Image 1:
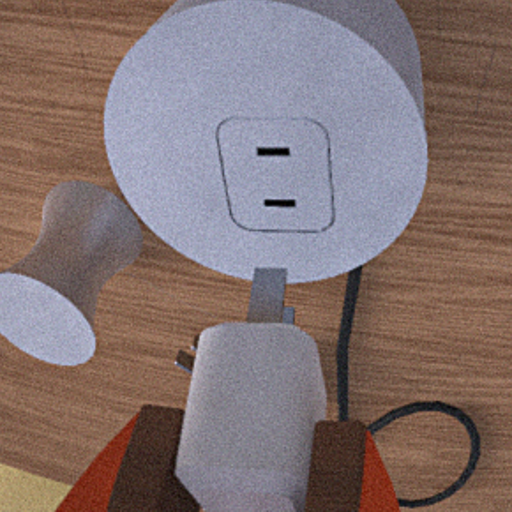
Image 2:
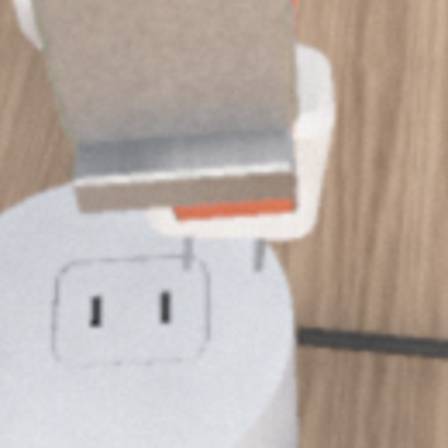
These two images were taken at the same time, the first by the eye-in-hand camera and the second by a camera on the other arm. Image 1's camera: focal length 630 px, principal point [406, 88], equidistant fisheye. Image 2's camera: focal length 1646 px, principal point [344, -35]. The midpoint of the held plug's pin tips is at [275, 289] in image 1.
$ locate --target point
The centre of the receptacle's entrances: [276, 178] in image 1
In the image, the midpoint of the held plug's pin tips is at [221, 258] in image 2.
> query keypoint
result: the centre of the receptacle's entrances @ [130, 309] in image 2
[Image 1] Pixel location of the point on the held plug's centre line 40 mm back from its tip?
[255, 473]
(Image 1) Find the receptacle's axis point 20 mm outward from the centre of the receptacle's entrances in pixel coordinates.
[258, 240]
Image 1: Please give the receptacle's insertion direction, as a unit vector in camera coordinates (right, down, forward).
[-0.01, -0.44, 0.90]
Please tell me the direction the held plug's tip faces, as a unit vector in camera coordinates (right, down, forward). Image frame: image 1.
[-0.04, -0.55, 0.83]
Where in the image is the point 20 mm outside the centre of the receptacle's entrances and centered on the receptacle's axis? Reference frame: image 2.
[120, 246]
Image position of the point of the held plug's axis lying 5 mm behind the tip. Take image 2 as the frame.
[223, 241]
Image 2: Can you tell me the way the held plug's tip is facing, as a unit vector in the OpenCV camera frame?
[-0.13, 0.73, 0.68]
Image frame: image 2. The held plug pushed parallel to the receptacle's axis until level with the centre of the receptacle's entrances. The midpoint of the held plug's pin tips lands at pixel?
[225, 303]
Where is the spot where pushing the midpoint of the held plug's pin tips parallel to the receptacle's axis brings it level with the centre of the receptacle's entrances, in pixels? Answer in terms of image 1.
[285, 243]
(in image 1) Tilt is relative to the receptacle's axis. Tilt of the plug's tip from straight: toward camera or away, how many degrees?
Toward, 7°
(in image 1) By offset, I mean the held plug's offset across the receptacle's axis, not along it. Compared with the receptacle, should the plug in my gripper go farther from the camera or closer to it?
It should go closer to the camera.
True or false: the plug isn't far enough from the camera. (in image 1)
False
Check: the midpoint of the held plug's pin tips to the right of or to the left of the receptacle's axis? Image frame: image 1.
right
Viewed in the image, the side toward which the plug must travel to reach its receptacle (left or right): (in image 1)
Left
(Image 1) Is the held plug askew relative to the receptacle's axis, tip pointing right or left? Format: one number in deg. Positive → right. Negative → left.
-4
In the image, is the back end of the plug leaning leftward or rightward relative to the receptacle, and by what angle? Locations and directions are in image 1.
Rightward, 4°
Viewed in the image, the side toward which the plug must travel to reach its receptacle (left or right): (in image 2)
Left
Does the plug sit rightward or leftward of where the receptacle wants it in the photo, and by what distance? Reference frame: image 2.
Rightward, 17 mm
